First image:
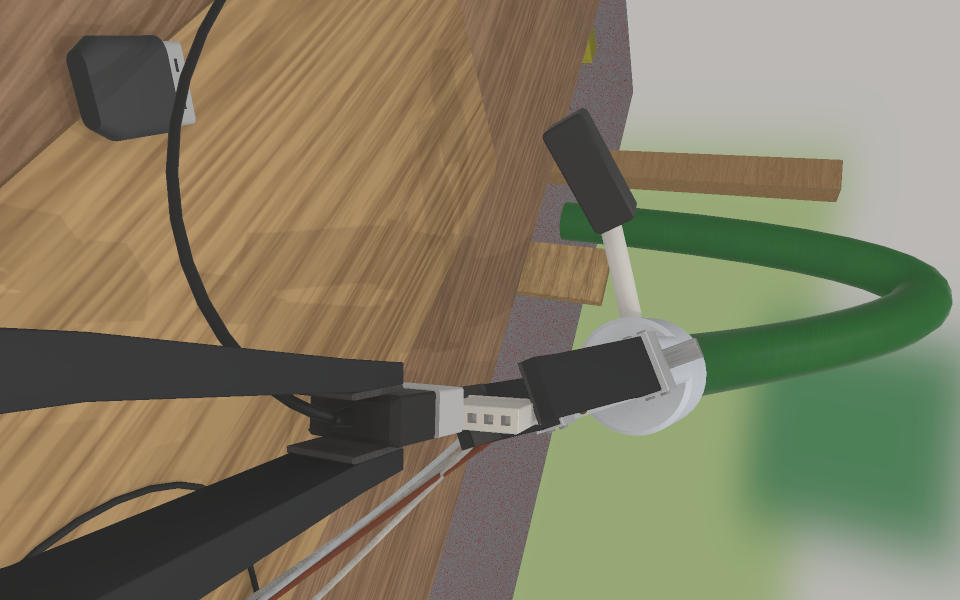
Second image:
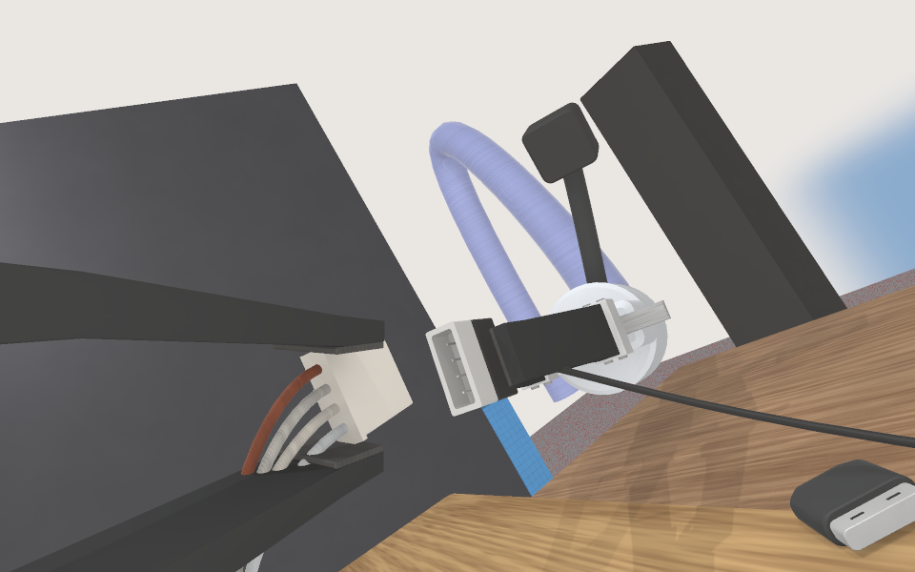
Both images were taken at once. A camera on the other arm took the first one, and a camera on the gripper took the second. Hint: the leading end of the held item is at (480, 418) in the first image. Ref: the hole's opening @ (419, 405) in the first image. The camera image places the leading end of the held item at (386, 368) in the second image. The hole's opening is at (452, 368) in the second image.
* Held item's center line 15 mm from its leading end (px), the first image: (494, 413)
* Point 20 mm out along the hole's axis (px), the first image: (455, 399)
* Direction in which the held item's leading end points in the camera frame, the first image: [-0.34, -0.05, -0.94]
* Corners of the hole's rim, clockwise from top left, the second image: (430, 336), (450, 327), (475, 402), (455, 409)
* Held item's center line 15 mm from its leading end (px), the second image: (358, 383)
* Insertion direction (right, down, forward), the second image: [0.52, 0.00, 0.86]
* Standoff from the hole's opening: 27 mm
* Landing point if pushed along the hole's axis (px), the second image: (433, 359)
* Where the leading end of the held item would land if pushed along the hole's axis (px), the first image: (433, 429)
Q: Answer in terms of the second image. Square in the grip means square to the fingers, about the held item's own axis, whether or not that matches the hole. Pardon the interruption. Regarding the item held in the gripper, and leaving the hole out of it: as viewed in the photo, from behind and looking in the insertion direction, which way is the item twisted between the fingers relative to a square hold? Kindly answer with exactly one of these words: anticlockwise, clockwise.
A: anticlockwise
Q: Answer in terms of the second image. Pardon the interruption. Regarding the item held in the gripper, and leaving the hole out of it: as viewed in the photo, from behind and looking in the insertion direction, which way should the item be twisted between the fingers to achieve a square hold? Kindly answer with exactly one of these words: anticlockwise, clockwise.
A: clockwise
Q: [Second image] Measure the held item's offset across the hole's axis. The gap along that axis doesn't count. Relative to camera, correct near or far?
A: Near
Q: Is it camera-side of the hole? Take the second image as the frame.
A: No.
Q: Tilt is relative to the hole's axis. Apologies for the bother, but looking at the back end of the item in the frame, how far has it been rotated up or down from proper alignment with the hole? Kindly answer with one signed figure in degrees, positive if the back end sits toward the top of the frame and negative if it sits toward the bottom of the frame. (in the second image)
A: -11°
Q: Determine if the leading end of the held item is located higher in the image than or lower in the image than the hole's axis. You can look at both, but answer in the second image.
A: Higher
